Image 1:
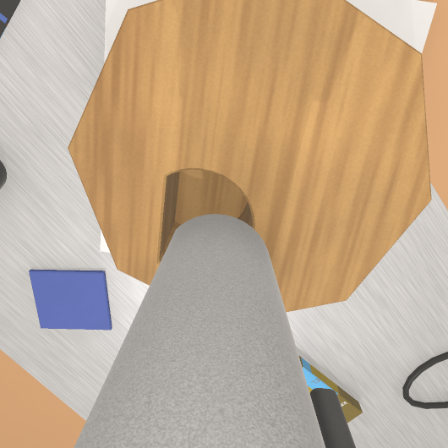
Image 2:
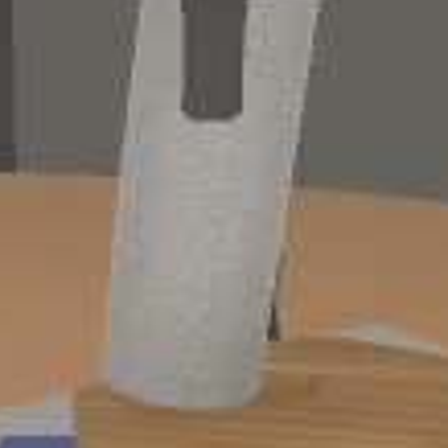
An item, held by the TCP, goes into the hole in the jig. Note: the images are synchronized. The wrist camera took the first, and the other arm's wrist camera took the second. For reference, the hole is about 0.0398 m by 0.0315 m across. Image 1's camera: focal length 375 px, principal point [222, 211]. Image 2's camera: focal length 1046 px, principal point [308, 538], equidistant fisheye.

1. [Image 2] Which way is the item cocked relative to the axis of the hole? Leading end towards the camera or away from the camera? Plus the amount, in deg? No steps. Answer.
away, 1 deg
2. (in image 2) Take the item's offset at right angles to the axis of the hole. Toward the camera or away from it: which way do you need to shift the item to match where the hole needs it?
Away
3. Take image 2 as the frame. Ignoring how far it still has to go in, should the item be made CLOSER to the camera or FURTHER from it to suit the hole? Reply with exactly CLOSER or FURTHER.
FURTHER
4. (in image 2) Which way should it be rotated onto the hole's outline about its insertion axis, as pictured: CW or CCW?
CW
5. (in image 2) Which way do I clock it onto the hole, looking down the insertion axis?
Clockwise
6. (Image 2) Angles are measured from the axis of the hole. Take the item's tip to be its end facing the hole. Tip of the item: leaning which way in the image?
Left
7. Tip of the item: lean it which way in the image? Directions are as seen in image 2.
Right
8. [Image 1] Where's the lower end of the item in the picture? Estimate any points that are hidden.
[215, 267]
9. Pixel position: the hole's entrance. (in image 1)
[195, 226]
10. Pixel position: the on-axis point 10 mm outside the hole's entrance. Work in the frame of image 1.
[192, 238]
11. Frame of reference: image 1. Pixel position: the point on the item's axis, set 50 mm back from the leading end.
[207, 354]
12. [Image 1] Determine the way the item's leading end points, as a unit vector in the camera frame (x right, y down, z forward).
[0.02, -0.25, 0.97]
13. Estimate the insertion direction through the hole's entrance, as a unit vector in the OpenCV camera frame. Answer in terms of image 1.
[0.03, -0.36, 0.93]
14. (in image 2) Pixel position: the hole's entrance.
[241, 379]
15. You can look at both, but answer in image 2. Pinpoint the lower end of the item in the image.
[180, 378]
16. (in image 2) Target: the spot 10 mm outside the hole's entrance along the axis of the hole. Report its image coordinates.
[241, 341]
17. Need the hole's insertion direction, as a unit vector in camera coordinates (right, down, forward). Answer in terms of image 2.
[-0.03, 0.88, 0.46]
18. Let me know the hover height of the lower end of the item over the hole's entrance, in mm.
2.5 mm
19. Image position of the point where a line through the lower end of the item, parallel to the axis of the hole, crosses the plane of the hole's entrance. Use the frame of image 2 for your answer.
[180, 388]
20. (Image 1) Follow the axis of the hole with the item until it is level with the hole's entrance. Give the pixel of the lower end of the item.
[215, 263]
